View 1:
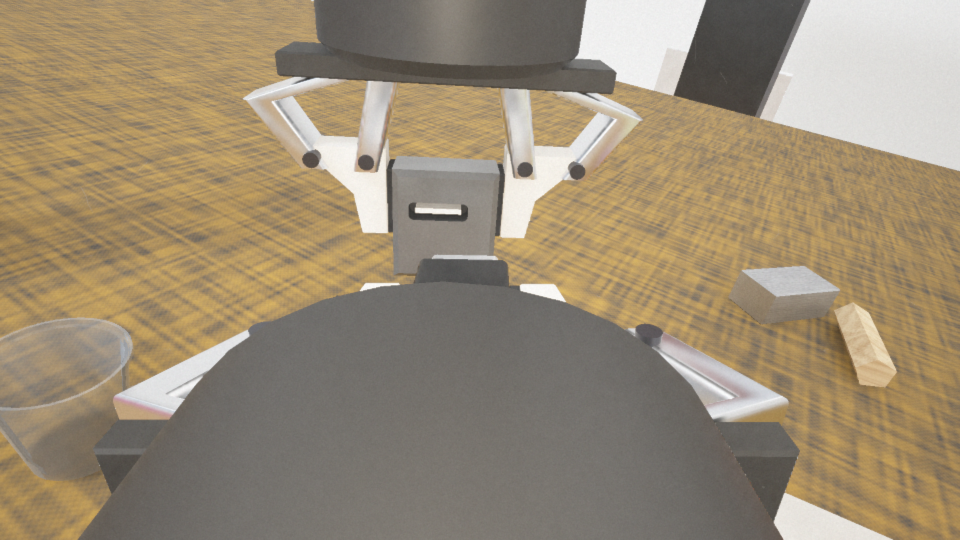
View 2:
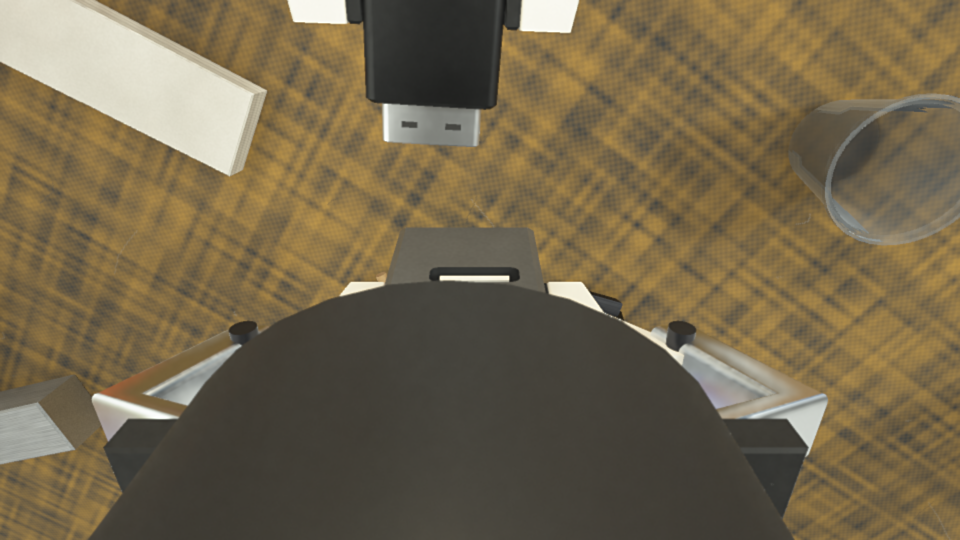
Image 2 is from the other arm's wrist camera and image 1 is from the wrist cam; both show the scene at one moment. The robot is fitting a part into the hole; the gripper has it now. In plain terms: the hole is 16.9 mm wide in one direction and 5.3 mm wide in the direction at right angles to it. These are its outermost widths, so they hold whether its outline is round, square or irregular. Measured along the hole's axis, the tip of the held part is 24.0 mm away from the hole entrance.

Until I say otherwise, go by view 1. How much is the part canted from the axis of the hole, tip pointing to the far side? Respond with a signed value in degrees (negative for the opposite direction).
-1
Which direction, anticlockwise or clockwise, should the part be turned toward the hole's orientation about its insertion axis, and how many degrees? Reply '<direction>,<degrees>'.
clockwise,3
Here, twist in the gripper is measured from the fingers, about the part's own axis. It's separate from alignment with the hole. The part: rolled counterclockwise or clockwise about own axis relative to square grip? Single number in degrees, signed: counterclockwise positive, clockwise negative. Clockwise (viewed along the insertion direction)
0
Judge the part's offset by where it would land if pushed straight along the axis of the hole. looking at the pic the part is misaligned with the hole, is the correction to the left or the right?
to the left
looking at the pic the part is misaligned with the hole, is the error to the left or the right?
to the right
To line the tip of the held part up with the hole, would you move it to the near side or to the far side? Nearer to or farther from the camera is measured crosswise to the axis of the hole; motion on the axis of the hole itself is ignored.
Near side
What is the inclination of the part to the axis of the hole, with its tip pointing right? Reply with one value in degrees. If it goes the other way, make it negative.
4
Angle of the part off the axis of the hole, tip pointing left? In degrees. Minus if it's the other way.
-4
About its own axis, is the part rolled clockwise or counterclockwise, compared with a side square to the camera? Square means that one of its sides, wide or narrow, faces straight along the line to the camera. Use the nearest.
Counterclockwise
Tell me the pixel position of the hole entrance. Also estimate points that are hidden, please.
(438, 212)
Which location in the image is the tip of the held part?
(465, 263)
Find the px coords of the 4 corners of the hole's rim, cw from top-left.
(408, 202), (468, 204), (467, 221), (408, 219)
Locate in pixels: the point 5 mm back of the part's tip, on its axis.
(464, 272)
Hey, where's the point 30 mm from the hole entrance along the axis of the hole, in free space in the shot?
(435, 257)
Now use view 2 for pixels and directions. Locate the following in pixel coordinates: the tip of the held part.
(431, 141)
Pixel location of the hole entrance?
(474, 274)
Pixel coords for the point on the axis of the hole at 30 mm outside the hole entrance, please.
(473, 112)
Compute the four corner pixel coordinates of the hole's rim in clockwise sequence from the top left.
(430, 267), (518, 267), (520, 281), (428, 281)
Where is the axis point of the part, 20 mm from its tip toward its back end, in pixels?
(434, 11)
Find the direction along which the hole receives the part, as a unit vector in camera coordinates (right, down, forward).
[0.00, 0.86, 0.51]
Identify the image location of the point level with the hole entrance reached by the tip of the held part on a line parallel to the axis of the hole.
(437, 262)
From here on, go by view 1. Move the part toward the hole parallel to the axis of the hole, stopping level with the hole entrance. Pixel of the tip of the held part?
(463, 227)
